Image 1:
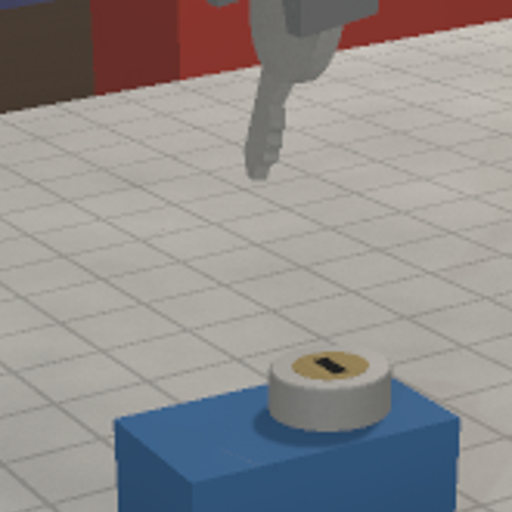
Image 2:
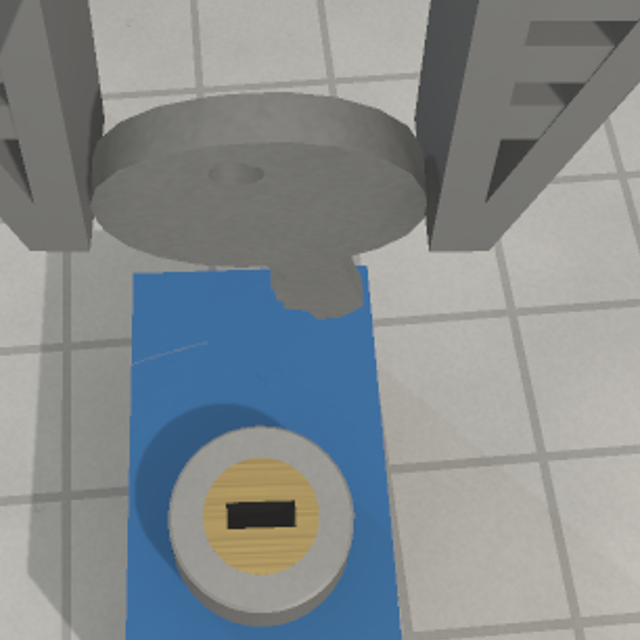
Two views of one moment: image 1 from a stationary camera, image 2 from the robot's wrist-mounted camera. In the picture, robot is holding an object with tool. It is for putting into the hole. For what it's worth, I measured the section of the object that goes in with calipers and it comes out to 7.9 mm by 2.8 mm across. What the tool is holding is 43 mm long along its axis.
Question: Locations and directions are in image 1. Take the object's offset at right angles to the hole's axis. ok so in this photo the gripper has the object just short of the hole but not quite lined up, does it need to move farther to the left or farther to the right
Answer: farther to the right
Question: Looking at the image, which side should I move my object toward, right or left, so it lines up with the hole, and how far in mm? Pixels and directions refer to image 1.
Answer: Right, 13.1 mm
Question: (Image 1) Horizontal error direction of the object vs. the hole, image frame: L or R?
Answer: L
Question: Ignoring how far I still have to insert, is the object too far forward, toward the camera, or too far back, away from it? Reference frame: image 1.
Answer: It's too far back.
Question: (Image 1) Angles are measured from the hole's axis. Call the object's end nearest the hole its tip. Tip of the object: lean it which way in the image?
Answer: Right
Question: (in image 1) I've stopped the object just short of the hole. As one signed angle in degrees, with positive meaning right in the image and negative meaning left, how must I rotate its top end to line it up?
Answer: -12.6°
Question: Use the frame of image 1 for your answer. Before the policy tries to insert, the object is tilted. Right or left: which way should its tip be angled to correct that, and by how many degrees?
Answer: Right, 12.6 degrees
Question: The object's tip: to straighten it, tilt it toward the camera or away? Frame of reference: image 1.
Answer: Toward, by 8.1°.
